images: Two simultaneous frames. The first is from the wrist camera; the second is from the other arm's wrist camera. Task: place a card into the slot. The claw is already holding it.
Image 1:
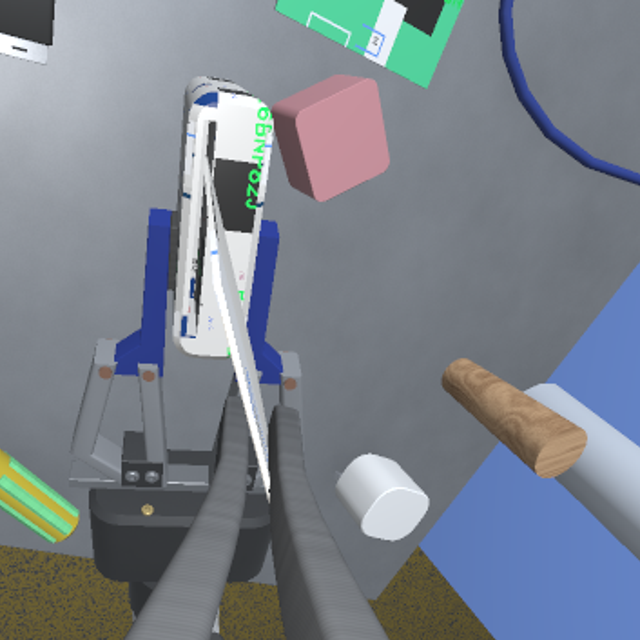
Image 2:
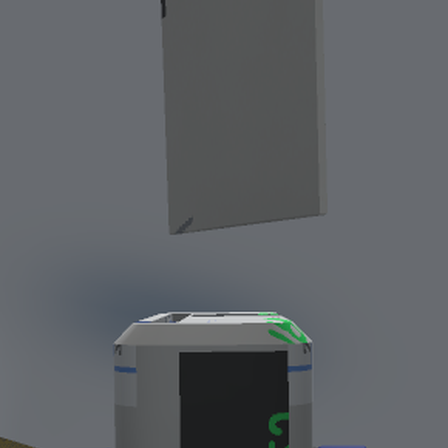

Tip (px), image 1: (231, 269)
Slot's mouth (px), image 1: (200, 238)
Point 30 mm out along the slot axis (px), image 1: (204, 275)
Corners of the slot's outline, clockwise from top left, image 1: (204, 119), (217, 121), (196, 336), (186, 335)
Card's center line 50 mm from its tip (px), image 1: (245, 356)
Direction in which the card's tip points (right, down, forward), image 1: [-0.08, -0.56, 0.82]
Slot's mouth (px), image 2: (174, 317)
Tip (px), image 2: (236, 226)
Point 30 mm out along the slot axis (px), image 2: (172, 80)
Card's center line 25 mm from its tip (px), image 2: (230, 22)
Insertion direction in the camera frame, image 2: [0.01, 1.00, 0.10]
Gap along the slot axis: 11 mm
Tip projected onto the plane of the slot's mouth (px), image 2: (236, 317)
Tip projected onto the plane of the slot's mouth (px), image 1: (228, 256)

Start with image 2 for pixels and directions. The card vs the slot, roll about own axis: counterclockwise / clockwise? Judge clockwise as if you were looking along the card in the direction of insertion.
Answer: Counterclockwise

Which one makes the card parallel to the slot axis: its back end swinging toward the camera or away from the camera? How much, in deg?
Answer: Away, 1°

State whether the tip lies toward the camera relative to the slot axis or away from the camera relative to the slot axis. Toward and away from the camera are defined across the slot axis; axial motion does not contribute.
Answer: Toward

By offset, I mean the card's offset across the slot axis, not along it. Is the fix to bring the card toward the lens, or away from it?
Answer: Away from the lens, 4 mm.

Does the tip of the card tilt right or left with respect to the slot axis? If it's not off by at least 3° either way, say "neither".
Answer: neither

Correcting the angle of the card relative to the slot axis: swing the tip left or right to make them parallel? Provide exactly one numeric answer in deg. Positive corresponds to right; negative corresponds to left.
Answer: -1

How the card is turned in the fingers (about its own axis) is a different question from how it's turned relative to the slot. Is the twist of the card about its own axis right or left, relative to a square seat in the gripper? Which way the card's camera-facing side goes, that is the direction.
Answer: Right

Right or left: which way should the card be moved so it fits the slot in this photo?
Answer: left

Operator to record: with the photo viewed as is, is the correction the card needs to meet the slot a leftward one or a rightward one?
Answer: Leftward
